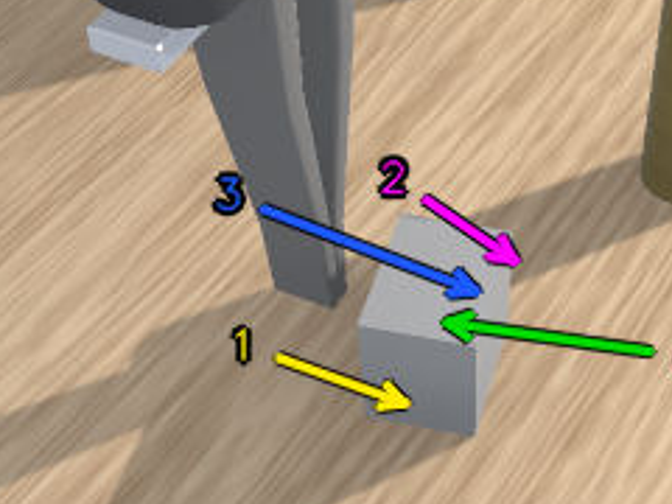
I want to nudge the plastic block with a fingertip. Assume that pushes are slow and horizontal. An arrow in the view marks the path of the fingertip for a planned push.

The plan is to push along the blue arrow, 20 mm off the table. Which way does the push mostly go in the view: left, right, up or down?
right

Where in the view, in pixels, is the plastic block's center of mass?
(437, 325)

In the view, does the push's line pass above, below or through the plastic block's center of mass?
Above it

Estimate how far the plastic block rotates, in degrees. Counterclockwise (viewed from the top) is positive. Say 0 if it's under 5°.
-54
